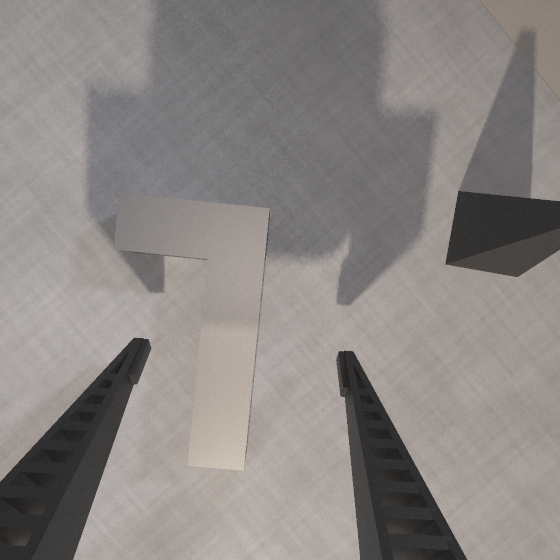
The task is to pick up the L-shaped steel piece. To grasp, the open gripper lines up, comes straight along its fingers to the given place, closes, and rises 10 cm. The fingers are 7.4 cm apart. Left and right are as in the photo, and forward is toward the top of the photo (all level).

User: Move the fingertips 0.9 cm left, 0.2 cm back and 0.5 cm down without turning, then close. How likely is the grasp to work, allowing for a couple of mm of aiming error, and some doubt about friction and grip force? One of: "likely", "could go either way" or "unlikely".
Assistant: likely

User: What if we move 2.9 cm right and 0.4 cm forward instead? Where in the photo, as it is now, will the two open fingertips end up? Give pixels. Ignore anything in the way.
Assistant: [224, 333] and [409, 345]

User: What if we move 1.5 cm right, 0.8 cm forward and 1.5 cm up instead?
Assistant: [179, 329] and [388, 342]
